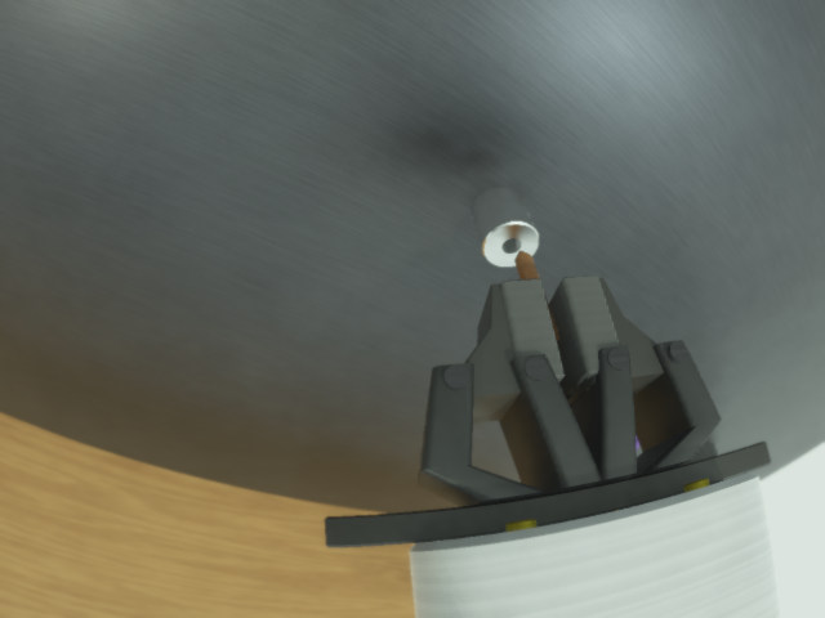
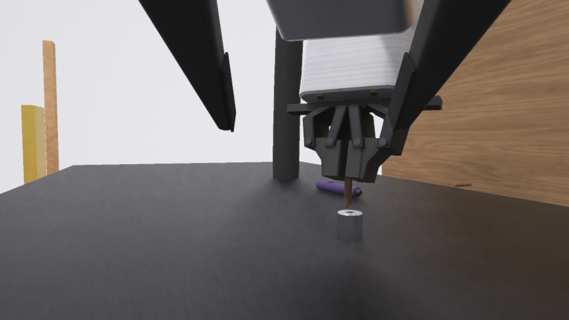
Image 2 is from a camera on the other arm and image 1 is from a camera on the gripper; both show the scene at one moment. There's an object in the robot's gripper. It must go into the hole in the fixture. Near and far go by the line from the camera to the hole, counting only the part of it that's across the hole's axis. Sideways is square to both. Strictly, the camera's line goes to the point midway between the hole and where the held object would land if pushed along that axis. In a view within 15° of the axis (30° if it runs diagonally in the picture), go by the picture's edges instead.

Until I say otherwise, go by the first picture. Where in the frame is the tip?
(520, 251)
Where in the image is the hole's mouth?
(511, 246)
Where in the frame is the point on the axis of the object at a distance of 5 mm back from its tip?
(525, 265)
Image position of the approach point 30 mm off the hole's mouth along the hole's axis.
(542, 336)
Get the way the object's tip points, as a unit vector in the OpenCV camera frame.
[-0.09, -0.78, 0.62]
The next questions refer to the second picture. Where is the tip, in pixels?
(347, 208)
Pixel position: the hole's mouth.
(350, 212)
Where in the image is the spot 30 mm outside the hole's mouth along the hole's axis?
(351, 163)
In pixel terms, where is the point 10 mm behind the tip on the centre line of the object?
(348, 191)
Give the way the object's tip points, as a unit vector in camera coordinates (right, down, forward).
[-0.03, 1.00, 0.02]
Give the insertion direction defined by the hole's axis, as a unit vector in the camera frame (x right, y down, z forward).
[-0.01, 1.00, 0.07]
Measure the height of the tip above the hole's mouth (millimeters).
2.4
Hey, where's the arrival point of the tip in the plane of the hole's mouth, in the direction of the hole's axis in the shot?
(347, 211)
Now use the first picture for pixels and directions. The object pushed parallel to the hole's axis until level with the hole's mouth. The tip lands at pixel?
(518, 245)
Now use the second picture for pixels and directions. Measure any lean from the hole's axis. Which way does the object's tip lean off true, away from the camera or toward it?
Toward
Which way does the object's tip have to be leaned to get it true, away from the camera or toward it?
Away
